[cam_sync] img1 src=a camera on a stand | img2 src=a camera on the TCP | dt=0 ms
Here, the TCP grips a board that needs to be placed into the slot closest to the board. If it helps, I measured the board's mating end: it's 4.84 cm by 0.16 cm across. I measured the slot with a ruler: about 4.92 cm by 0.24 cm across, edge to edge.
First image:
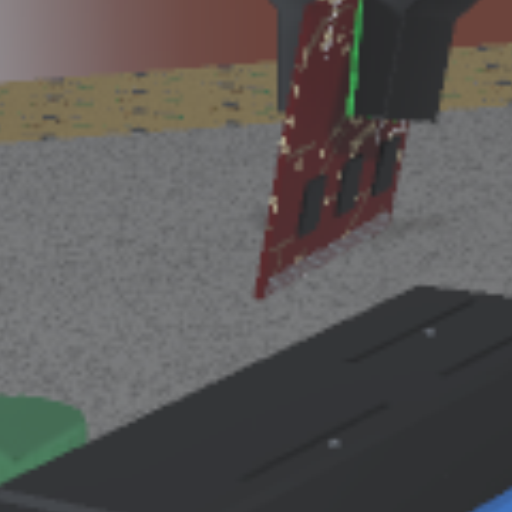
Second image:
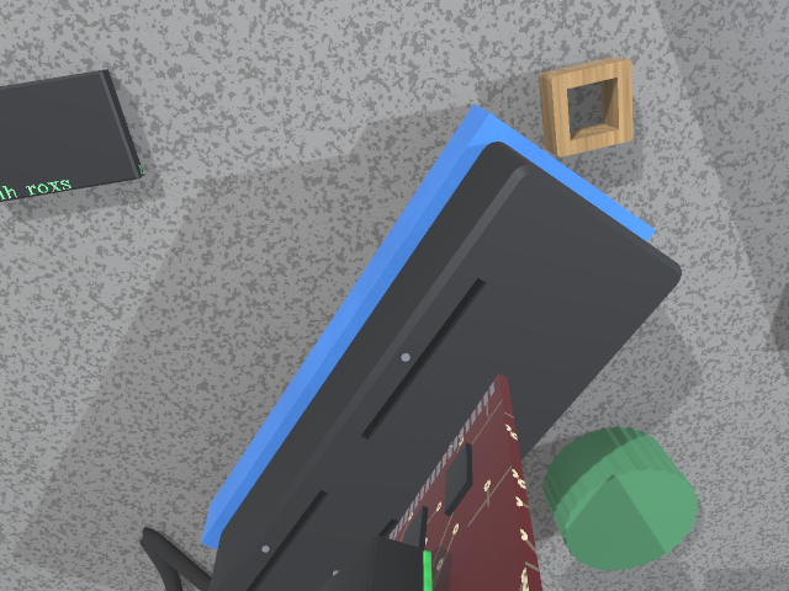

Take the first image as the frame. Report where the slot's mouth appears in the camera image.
[316, 440]
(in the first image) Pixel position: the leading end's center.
[323, 261]
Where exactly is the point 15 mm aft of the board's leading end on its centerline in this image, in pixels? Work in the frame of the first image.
[337, 187]
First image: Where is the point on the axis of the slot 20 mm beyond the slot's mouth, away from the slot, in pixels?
[312, 340]
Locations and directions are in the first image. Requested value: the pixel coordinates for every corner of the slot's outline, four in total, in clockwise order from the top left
[235, 479], [382, 403], [392, 404], [246, 481]
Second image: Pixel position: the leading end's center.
[432, 479]
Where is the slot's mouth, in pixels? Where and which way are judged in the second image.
[419, 364]
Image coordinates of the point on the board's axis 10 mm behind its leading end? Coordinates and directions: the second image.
[429, 514]
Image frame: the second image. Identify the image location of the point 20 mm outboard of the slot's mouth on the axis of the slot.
[433, 416]
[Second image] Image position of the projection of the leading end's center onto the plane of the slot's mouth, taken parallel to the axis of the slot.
[409, 376]
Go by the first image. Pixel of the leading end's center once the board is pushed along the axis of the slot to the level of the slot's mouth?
[329, 434]
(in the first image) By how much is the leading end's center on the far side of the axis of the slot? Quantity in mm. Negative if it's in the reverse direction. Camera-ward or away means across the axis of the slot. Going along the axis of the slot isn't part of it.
3.2
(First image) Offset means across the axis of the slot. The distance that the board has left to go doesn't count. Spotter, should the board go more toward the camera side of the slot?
Yes
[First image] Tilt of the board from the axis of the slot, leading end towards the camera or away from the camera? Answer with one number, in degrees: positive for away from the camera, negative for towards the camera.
9
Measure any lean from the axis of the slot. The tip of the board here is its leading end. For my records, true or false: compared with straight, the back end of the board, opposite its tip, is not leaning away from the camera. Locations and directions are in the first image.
True
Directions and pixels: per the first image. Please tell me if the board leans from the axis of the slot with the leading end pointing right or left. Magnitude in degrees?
12° left
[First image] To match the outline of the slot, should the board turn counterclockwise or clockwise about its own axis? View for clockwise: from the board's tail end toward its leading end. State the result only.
clockwise
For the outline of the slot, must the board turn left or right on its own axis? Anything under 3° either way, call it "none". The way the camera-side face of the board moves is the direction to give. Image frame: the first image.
left
